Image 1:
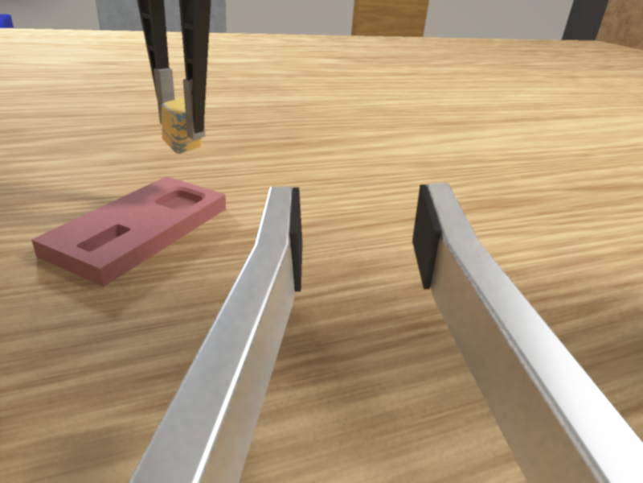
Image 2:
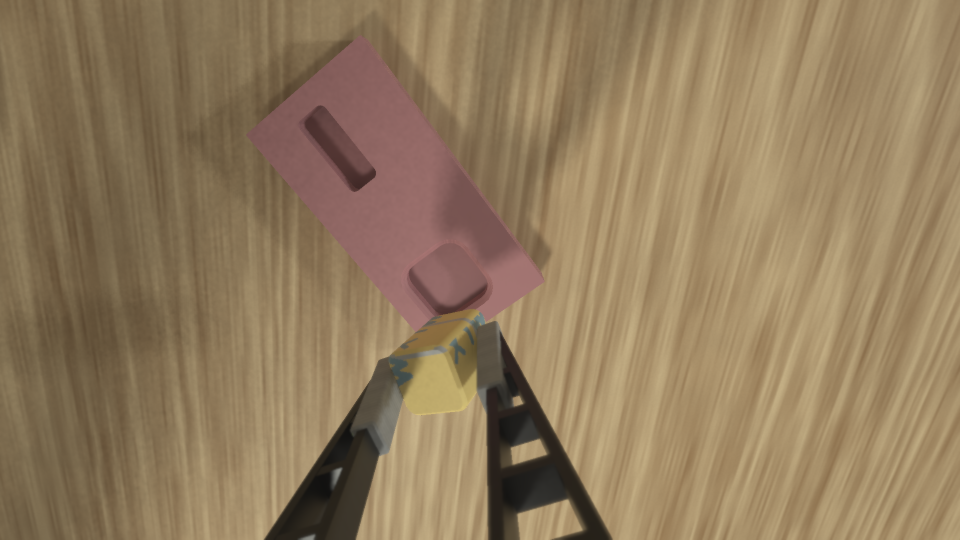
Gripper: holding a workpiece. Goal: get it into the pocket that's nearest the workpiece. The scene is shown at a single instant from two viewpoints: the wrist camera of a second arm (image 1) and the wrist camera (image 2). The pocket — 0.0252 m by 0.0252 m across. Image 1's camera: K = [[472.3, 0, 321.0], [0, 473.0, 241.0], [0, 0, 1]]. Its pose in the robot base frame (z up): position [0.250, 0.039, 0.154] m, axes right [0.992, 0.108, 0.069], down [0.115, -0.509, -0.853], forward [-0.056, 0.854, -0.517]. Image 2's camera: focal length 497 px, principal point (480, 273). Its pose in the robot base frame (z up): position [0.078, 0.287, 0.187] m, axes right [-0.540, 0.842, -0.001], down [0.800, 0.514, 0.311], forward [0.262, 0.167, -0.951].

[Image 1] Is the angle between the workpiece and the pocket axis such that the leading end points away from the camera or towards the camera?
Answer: Away
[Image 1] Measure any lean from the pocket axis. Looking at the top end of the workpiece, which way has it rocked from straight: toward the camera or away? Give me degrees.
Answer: Toward the camera, 20.8°
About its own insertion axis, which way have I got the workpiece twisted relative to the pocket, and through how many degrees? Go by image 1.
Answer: Clockwise, through 16.7 degrees.
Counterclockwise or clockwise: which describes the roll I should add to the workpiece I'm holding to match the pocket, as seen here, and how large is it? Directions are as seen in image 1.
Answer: Counterclockwise, 16.7°.
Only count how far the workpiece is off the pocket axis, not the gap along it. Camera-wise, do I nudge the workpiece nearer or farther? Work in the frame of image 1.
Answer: nearer
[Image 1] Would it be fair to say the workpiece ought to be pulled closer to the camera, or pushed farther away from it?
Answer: pulled
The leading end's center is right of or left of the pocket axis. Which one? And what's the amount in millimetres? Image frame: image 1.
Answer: 5 mm right
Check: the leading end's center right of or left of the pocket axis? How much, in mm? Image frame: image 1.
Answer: 5 mm right
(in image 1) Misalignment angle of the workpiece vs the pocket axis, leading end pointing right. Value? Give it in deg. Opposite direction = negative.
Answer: -5.5
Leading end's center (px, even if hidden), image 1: (181, 142)
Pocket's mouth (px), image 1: (178, 197)
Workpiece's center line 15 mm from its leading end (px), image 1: (182, 123)
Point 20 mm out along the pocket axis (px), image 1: (176, 169)
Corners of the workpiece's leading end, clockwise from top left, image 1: (161, 137), (186, 130), (201, 146), (177, 154)
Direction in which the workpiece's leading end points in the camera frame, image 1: [-0.25, 0.62, 0.74]
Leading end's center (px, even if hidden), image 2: (464, 340)
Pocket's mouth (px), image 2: (447, 283)
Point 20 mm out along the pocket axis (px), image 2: (443, 303)
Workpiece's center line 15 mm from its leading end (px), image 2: (443, 363)
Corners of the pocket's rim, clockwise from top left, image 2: (399, 277), (453, 237), (494, 290), (441, 327)
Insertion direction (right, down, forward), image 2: [0.00, -0.31, 0.95]
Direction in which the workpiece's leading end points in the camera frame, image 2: [0.37, -0.32, 0.87]
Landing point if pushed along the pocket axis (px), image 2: (467, 300)
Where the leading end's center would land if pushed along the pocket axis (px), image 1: (186, 191)
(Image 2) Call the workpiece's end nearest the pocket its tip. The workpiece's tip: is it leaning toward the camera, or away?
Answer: toward
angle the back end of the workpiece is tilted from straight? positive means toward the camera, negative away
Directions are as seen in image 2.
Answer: -4.9°
